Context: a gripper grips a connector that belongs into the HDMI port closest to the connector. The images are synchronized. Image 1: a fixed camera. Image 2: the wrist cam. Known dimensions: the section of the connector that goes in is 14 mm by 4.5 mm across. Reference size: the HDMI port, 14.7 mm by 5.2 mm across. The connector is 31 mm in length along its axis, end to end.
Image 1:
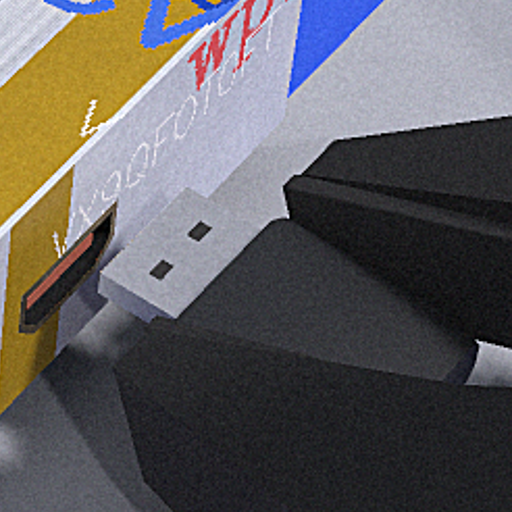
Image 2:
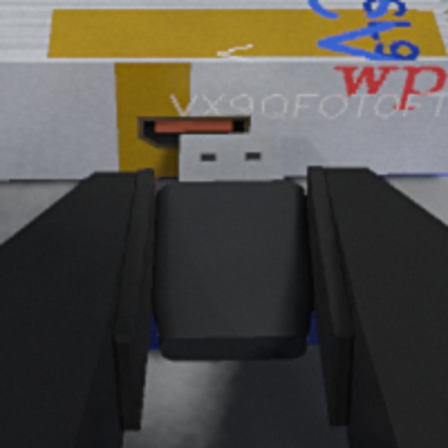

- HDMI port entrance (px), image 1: (67, 274)
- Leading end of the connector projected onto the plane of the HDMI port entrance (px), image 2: (228, 119)
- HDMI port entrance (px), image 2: (193, 132)
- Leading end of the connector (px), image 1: (139, 244)
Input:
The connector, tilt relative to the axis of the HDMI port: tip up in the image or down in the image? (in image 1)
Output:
Up
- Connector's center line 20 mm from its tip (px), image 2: (232, 266)
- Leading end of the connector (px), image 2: (230, 142)
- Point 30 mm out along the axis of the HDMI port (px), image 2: (202, 310)
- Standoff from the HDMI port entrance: 4.5 mm
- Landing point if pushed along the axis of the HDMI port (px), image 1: (98, 224)
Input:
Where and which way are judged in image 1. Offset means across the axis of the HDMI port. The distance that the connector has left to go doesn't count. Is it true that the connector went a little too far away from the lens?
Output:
Yes
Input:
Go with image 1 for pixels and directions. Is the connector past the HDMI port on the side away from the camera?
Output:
Yes
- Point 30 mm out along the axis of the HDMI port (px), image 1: (349, 413)
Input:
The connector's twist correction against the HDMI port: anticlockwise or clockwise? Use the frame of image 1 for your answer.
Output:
The twist correction is clockwise.
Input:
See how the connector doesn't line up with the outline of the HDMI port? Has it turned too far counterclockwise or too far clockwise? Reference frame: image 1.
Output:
counterclockwise
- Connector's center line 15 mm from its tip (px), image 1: (274, 324)
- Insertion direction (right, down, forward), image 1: [-0.82, -0.42, 0.40]
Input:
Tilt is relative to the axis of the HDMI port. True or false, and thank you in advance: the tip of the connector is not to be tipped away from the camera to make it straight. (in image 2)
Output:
False
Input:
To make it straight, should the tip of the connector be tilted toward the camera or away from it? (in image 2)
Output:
The tip should be tilted 4° away from the camera.
